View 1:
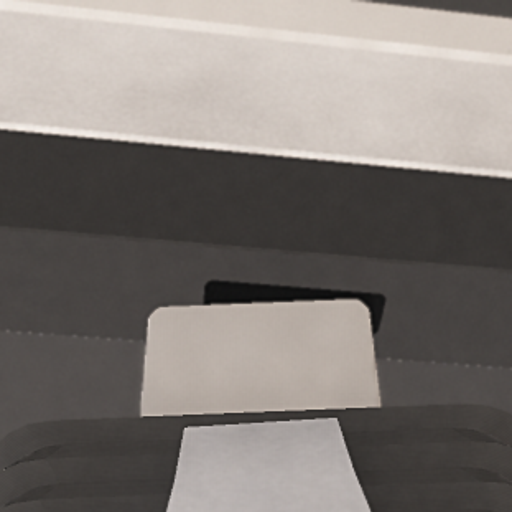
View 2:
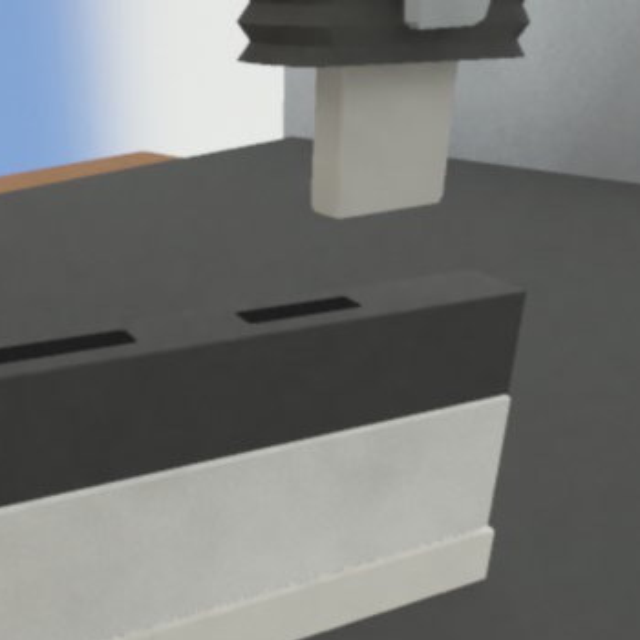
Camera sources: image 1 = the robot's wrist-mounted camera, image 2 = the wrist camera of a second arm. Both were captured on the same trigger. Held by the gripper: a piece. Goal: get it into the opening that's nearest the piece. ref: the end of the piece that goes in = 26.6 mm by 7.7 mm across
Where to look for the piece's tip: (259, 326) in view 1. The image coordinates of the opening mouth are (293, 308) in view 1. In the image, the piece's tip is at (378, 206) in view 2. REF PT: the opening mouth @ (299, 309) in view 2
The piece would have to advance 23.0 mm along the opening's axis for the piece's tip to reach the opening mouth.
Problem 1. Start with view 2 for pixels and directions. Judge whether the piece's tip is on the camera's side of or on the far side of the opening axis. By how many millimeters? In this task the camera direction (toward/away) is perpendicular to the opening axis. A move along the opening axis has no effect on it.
camera's side, 9.5 mm
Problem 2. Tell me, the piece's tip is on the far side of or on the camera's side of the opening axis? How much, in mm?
camera's side, 9.5 mm
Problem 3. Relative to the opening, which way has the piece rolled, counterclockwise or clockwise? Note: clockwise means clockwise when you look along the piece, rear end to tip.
counterclockwise
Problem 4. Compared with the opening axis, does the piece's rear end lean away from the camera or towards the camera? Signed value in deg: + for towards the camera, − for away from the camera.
0
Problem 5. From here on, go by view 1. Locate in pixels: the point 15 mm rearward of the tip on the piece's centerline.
(261, 413)
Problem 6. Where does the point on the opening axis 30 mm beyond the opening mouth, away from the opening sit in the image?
(301, 457)
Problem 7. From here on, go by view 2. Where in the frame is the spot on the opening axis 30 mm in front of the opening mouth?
(304, 153)
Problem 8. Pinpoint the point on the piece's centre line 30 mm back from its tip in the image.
(393, 14)
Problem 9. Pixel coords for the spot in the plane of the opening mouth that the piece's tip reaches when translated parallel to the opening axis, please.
(368, 327)
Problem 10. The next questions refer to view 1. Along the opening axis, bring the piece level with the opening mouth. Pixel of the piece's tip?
(257, 216)
